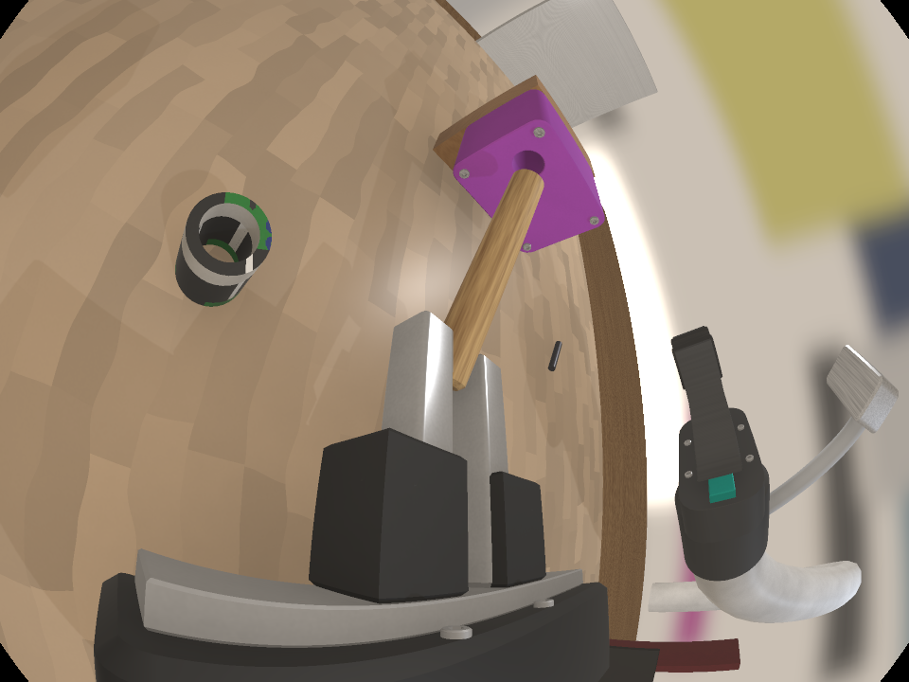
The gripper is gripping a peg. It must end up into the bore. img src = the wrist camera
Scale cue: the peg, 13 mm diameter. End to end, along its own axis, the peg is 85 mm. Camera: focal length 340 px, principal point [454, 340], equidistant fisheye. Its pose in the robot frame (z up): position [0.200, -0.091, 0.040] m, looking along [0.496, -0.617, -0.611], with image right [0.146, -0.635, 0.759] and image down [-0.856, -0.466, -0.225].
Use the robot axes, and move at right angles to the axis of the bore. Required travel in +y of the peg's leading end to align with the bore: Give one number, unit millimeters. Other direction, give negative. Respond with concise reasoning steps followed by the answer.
Move right ≈ 0.0 mm, along [0.00, -0.51, 0.86]
Move away from the camera ≈ 0.0 mm, along [0.00, -0.86, -0.51]
y: 0.0 × -0.51 + 0.0 × -0.86 = 0.0 mm
Answer: 0.0
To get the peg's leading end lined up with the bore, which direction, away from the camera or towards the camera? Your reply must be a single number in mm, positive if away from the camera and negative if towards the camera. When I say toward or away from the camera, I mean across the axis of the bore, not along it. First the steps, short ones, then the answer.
Tip at [528, 179], bore at [528, 164]
Gap along the axis ≈ 12.3 mm
Pushed straight in, it lands at [528, 164]
Its miss has a component of 0.0 px towards the camera
Scale that way ≈ 2.01 px/mm
Offset = 0.0 / 2.01 = 0.0 mm
Answer: 0.0
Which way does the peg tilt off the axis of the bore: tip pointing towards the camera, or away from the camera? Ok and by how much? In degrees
towards, 9 degrees
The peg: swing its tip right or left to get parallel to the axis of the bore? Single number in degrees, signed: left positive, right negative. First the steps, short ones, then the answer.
Tip at [528, 179]
50 mm back along its center line: [485, 281]
If it were straight, that would be at [529, 272]
The difference has a component of 45.2 px left
At about 3.32 px/mm, that's 45.2 / 3.32 = 13.6 mm
Its tail end leans asin(13.6 / 50) = 16° that way, so its tip points right
Answer: 16
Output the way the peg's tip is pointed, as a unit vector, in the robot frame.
[0.95, -0.02, 0.31]
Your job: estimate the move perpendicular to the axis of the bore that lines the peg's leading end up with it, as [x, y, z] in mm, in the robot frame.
[0.0, 0.0, 0.0]
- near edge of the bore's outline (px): [527, 150]
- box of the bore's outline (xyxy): [512, 151, 544, 177]
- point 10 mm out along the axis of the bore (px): [528, 176]
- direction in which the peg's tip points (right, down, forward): [0.38, -0.88, 0.29]
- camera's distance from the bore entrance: 14.9 cm
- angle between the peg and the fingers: 28 degrees
